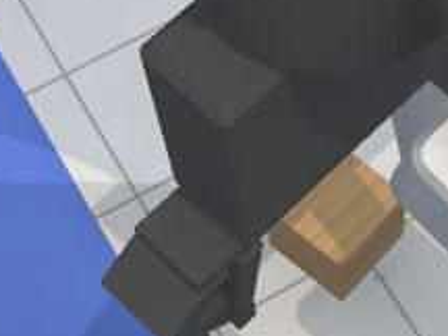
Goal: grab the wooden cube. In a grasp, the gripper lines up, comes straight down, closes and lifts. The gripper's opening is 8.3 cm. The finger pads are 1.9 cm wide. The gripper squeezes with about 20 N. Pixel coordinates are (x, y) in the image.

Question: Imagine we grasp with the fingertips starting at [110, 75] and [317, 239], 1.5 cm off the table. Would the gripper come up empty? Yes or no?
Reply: Yes
